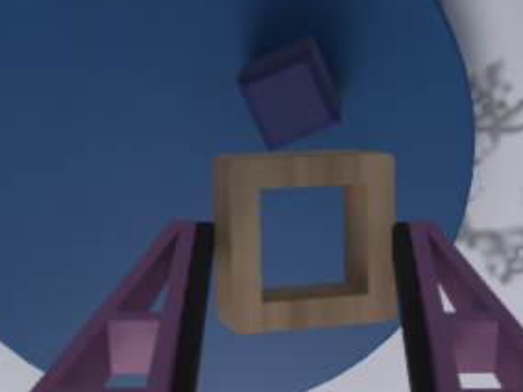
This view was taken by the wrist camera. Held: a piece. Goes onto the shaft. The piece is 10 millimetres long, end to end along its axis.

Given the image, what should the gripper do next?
Tilt the piece's rear end 20° left and 9° down in the image, pivoting on its leading end. Turn it 24° counterclockwise, as seen from its rear end. Shift the piece 2.7 mm left and 8.3 mm up in the image. Then slide it straight on.
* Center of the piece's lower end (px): [292, 232]
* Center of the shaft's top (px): [288, 102]
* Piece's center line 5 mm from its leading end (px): [304, 237]
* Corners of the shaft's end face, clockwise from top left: [246, 86], [304, 61], [330, 118], [272, 143]
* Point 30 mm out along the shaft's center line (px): [279, 141]
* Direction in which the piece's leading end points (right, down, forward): [-0.31, -0.09, 0.95]
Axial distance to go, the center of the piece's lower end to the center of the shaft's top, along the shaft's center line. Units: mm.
Can't tell exactly when looking along the axis: probably 33 to 56 mm. A side view would settle it.
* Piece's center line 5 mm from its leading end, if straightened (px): [291, 243]
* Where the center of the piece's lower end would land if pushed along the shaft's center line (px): [304, 149]
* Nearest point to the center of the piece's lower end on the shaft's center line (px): [272, 173]
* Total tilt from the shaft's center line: 22°
